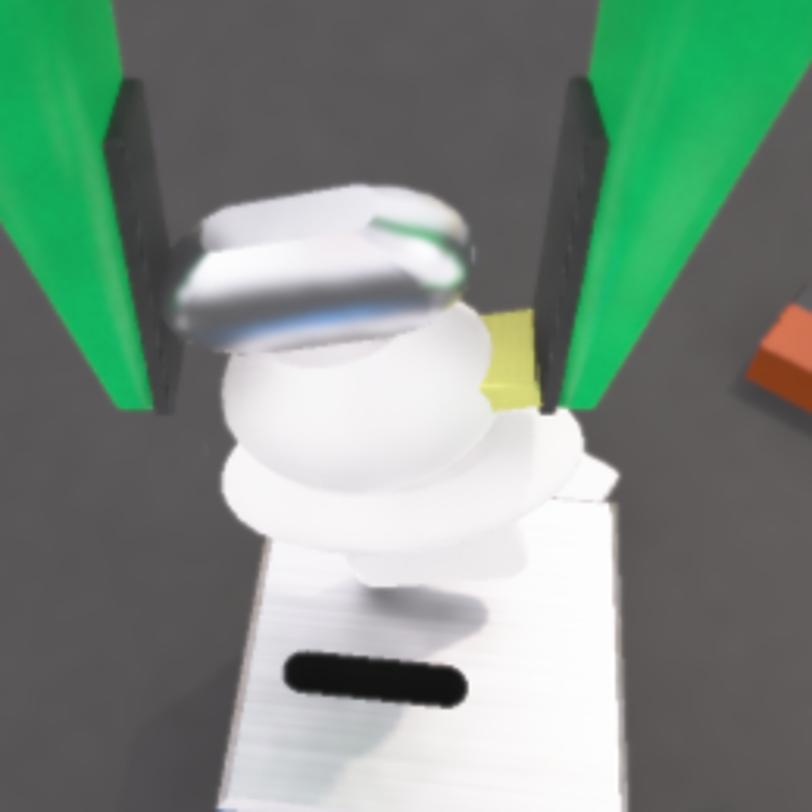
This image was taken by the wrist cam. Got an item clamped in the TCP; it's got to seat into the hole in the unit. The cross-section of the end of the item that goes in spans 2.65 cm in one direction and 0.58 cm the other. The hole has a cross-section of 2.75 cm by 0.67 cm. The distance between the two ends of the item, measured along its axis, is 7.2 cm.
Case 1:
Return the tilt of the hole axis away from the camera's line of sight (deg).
22°
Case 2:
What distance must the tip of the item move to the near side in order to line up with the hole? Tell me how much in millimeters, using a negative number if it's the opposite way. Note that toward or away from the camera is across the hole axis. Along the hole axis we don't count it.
15.9
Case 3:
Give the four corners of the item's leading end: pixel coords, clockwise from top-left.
[363, 556], [524, 544], [525, 577], [361, 588]
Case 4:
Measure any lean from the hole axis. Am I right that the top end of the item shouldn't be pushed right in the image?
No
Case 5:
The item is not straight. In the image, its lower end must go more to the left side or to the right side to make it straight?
left
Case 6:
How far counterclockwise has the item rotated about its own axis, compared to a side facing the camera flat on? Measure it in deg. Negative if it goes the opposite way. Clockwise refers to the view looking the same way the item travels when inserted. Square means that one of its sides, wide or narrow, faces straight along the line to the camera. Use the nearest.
-22
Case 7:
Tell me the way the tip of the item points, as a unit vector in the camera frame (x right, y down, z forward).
[0.27, 0.57, 0.77]
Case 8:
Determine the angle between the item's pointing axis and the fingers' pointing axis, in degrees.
17°
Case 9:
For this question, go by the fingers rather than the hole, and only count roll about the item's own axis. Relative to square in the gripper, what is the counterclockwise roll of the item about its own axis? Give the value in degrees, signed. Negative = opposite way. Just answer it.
-4
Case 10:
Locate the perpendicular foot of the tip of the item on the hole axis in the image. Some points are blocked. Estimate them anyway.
[375, 661]
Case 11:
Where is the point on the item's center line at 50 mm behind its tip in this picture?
[350, 360]
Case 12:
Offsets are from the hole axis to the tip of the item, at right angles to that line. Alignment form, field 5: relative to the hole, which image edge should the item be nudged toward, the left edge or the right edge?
Left edge
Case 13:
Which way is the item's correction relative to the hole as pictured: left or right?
Left
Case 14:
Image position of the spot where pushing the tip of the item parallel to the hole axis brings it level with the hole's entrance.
[440, 586]
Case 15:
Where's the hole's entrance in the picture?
[374, 679]
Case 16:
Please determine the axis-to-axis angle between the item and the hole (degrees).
15°
